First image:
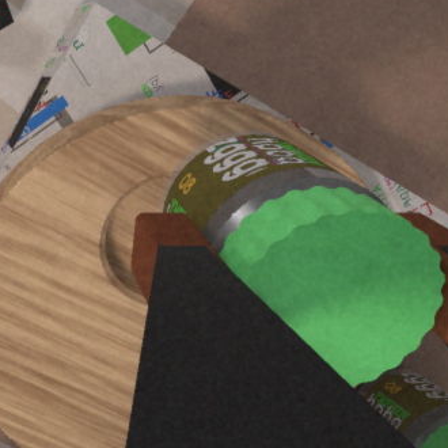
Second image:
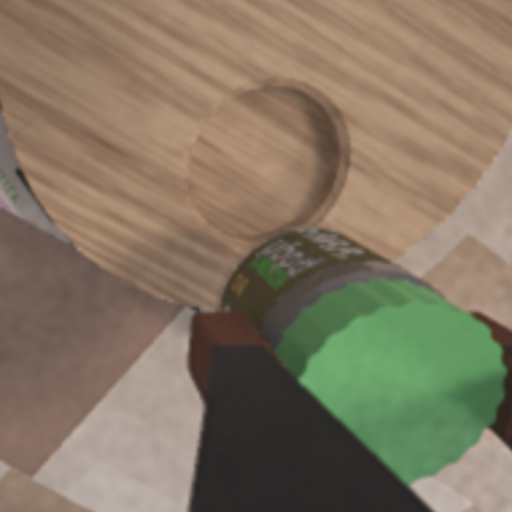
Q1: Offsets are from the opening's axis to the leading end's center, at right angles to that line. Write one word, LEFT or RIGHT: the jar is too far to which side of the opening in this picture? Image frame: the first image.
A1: RIGHT
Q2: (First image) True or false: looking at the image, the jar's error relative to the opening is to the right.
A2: True
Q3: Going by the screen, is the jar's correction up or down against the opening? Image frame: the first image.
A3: The correction is down on the screen.
